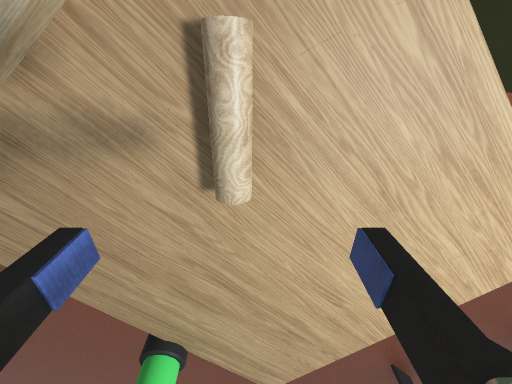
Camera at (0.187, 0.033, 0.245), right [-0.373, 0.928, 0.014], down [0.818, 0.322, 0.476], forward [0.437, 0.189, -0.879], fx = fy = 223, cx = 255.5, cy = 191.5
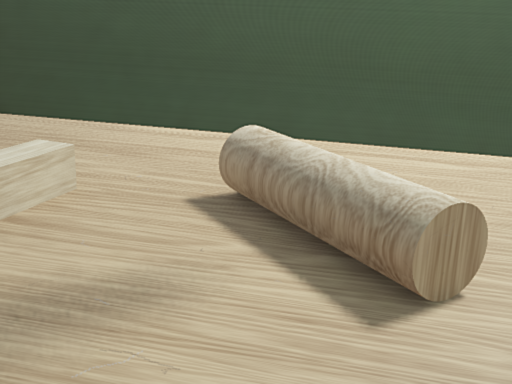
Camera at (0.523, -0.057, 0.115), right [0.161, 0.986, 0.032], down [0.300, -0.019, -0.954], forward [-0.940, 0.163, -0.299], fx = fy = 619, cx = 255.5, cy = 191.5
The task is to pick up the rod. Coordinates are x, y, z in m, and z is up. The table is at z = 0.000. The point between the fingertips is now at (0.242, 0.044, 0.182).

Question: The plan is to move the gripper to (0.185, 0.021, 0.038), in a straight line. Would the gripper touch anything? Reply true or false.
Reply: false
